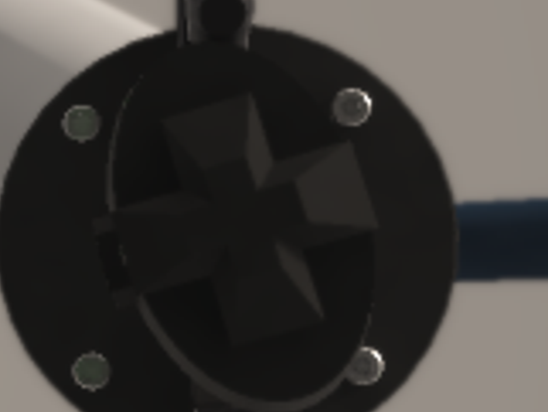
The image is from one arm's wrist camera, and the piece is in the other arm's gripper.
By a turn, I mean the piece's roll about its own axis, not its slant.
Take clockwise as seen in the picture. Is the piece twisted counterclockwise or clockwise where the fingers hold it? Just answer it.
Counterclockwise
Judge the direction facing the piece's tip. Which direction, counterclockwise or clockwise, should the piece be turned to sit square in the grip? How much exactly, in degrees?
Clockwise, 15 deg
